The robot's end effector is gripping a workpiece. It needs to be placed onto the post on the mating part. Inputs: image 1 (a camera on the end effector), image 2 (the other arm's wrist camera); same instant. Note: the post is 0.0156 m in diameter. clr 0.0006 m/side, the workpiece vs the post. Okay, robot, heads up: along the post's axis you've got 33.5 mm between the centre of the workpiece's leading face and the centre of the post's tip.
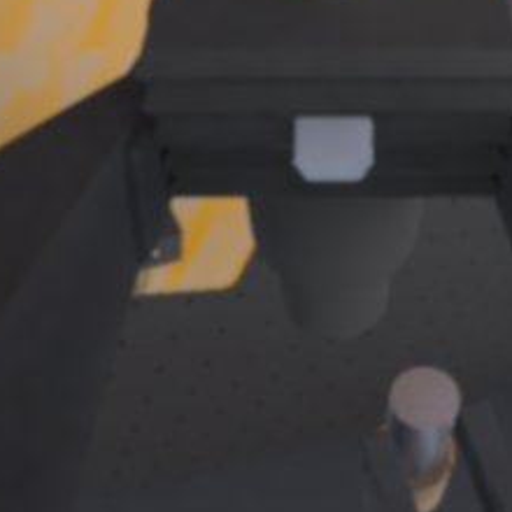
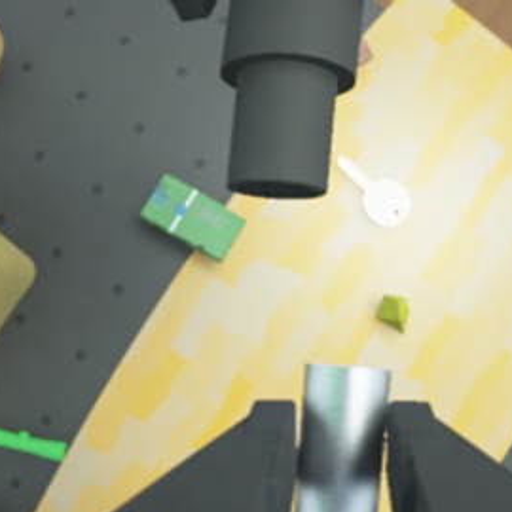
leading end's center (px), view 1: (334, 292)
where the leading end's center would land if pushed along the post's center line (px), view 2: (261, 357)
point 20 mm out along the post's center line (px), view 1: (434, 355)
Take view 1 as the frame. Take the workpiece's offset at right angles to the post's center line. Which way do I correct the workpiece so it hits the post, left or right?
right
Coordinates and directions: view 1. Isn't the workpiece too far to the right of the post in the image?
No
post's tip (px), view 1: (425, 397)
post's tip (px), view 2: (348, 366)
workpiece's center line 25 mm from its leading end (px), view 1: (334, 217)
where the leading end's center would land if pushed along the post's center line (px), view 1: (335, 372)
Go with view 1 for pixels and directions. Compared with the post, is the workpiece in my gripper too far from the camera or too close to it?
It's too far from the camera.
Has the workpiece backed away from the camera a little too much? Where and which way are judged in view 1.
Yes
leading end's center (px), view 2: (276, 191)
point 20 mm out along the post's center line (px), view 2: (358, 254)
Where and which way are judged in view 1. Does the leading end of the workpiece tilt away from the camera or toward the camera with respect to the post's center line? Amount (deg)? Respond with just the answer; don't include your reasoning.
away, 3°
